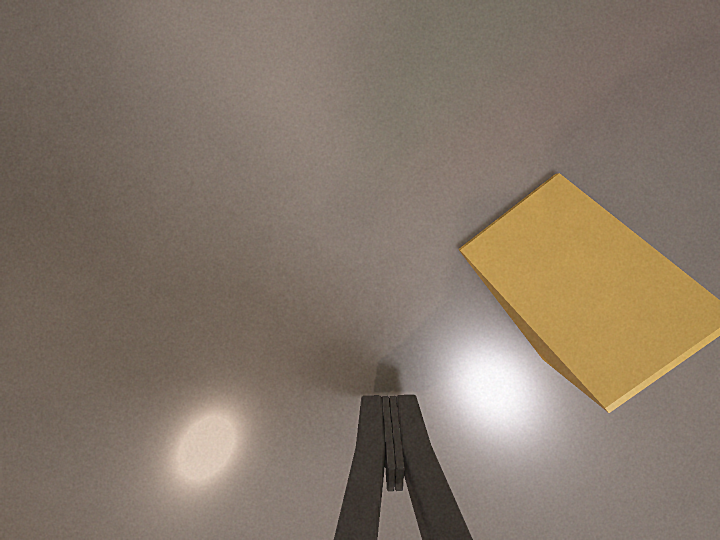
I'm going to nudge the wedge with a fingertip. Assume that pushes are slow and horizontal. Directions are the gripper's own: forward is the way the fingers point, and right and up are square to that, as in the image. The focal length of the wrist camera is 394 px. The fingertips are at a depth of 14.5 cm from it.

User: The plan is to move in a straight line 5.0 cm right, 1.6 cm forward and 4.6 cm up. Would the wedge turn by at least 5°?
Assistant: Yes
